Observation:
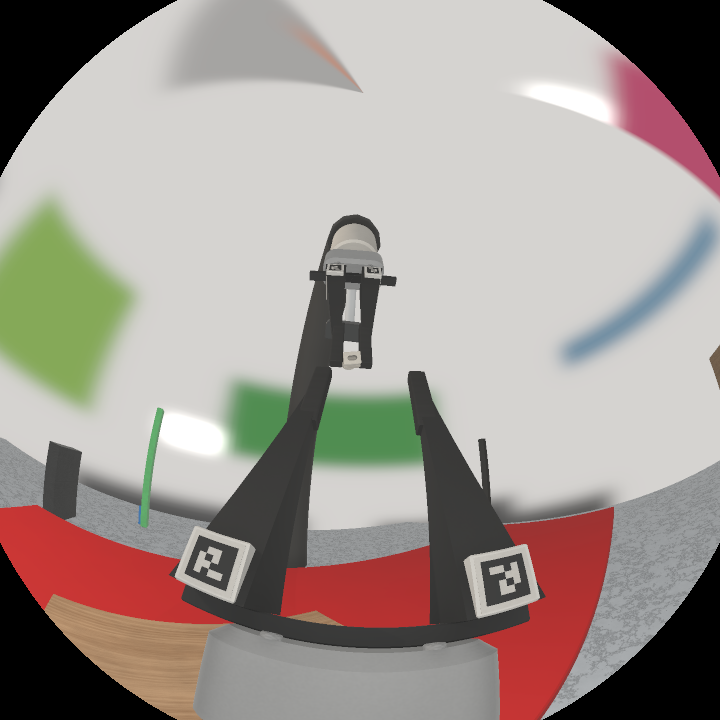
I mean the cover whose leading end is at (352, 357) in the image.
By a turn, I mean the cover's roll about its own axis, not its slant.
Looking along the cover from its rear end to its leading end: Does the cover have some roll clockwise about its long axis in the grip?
Yes
